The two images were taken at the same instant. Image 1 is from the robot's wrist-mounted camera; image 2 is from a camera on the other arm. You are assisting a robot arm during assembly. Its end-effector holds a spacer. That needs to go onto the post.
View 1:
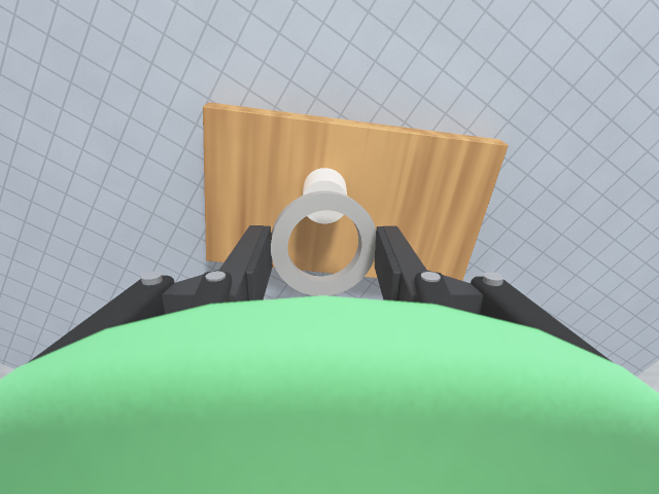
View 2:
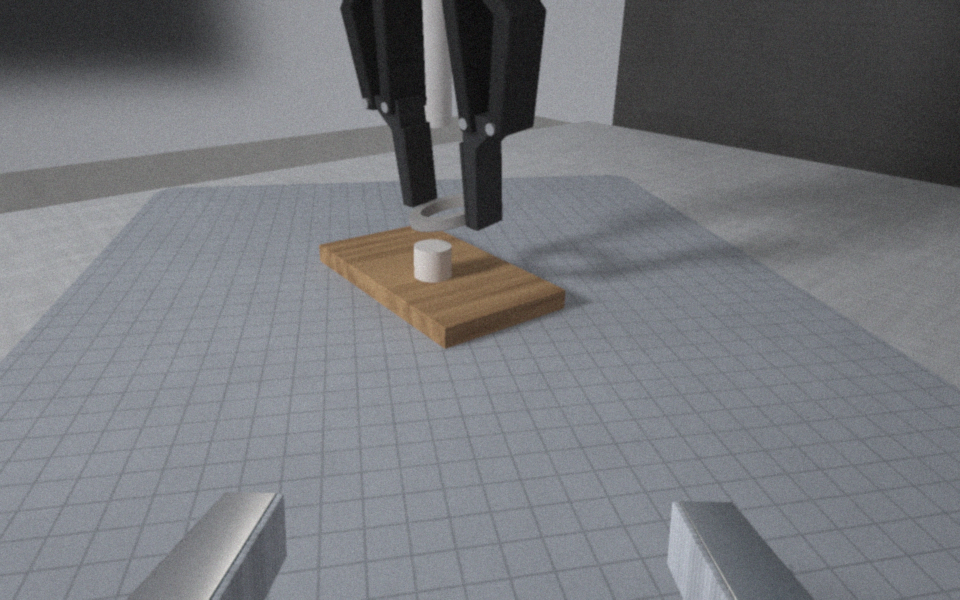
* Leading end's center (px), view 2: [450, 216]
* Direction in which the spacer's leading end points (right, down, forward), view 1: [-0.17, -0.32, 0.93]
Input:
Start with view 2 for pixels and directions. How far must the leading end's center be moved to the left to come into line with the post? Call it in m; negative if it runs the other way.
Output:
+0.008
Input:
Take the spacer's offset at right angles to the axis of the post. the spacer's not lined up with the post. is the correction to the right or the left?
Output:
to the left
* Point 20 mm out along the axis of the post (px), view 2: [432, 203]
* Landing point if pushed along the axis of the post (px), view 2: [450, 241]
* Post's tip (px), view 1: [324, 202]
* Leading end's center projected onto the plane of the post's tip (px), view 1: [323, 228]
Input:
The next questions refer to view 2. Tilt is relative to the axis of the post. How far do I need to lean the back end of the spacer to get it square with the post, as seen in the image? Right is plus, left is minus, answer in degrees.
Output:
13.5°
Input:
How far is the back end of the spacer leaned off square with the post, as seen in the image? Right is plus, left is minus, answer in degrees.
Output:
-13.5°
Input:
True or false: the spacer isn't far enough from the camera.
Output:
False
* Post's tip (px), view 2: [432, 245]
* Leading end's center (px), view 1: [323, 242]
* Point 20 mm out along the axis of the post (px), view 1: [324, 226]
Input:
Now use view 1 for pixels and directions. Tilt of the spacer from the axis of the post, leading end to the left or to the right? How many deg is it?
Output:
Left, 9.4°
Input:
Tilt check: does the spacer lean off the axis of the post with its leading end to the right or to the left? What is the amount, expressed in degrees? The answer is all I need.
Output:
Left, 9.4°
